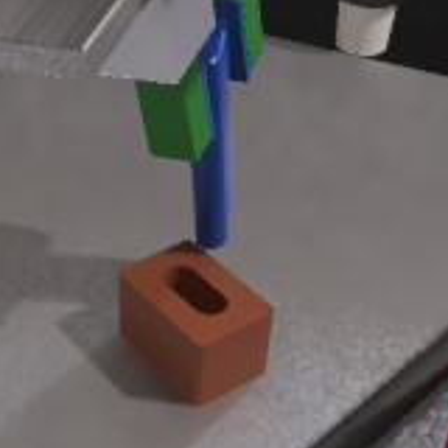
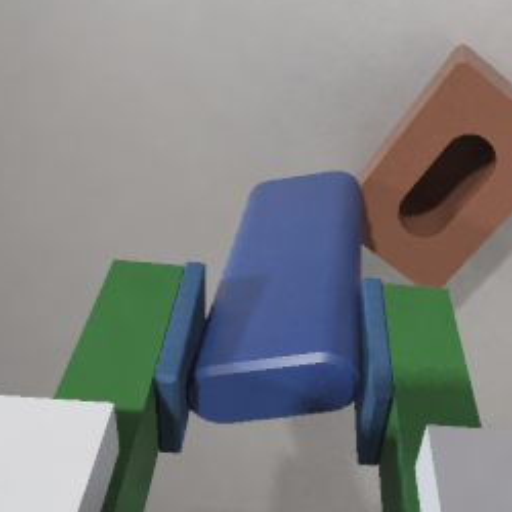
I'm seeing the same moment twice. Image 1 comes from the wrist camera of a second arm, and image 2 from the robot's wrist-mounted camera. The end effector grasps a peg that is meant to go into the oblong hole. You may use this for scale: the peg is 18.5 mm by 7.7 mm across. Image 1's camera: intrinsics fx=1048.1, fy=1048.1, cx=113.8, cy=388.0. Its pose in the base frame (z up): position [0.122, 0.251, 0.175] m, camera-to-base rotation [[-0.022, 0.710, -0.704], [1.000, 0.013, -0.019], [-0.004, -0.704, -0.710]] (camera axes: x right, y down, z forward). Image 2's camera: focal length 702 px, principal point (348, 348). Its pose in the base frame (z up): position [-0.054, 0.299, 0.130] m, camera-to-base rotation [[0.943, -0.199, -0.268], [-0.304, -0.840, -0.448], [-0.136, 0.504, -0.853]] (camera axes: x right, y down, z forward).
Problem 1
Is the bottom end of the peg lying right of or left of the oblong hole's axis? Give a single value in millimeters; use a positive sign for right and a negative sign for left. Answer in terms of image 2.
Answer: -21.1
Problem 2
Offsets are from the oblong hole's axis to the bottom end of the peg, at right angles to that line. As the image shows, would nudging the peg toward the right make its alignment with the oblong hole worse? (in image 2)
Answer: No
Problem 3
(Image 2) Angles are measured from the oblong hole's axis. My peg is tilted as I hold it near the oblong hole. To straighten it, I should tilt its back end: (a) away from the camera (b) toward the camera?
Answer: b
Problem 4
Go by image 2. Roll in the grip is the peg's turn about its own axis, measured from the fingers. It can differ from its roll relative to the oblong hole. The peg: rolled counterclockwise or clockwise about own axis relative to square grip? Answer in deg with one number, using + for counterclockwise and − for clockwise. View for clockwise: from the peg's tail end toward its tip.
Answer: 16
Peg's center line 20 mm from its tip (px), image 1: (211, 159)
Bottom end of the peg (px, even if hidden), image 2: (304, 196)
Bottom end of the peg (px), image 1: (214, 225)
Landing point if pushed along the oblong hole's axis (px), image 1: (213, 232)
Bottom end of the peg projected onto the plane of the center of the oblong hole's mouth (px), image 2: (307, 192)
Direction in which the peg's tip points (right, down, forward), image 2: [0.02, -0.57, 0.82]
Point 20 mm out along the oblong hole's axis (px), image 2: (443, 233)
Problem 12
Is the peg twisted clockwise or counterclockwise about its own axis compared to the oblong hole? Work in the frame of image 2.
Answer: Clockwise
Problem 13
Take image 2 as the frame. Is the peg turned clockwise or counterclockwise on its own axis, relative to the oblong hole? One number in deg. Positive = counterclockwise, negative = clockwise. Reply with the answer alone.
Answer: -45
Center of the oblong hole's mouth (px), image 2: (445, 188)
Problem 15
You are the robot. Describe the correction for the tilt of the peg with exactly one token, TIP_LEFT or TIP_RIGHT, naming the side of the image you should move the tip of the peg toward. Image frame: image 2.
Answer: TIP_RIGHT
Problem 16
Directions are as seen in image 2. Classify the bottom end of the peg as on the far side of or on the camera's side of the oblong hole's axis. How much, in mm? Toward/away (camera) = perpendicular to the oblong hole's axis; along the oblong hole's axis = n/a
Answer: 8.1 mm to the far side
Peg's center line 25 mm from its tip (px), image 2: (292, 270)
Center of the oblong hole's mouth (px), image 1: (195, 289)
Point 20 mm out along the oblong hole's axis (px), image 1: (199, 218)
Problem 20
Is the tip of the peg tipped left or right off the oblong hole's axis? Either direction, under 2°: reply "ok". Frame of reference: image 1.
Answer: Right
